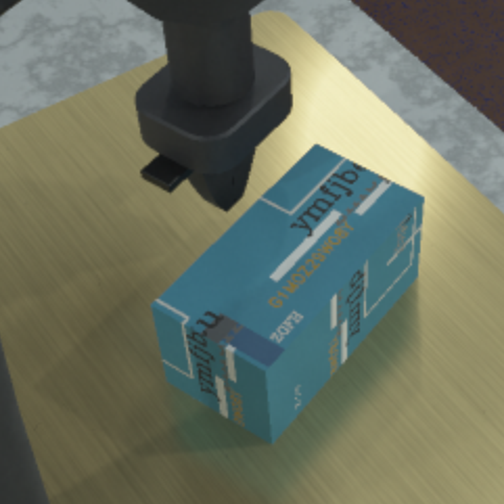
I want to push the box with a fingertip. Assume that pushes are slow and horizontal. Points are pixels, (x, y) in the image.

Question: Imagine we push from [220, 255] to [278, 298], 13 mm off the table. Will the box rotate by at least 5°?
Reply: No
